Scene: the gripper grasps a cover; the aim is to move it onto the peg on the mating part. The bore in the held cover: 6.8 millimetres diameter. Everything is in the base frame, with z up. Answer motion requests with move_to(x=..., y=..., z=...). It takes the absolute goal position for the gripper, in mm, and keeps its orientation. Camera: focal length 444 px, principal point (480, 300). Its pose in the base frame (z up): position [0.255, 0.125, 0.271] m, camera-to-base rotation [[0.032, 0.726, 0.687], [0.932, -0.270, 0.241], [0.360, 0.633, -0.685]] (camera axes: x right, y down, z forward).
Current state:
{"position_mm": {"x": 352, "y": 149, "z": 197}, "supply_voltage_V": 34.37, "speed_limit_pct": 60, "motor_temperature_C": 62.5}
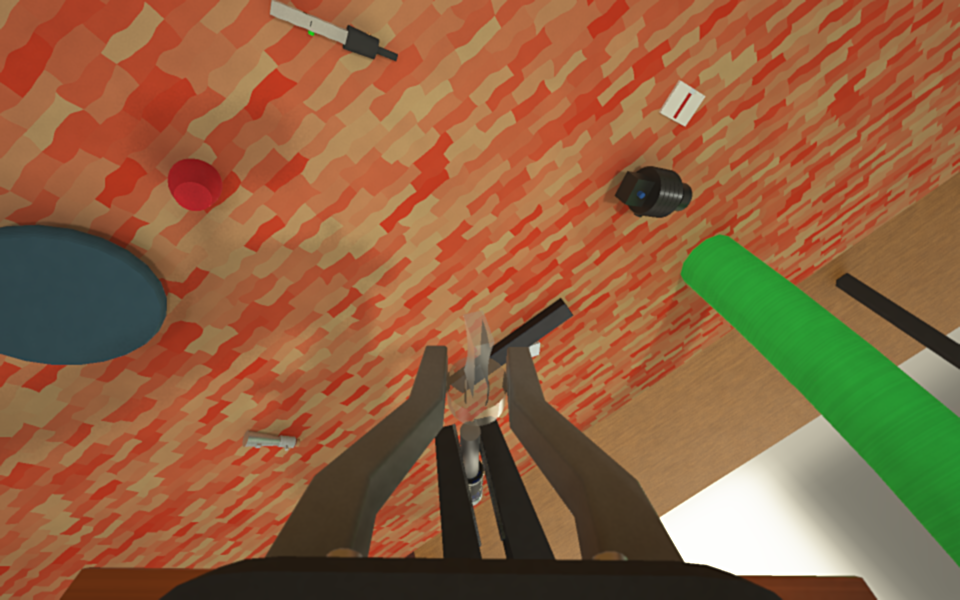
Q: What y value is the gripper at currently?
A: 149 mm
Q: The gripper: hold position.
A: move_to(x=352, y=149, z=197)
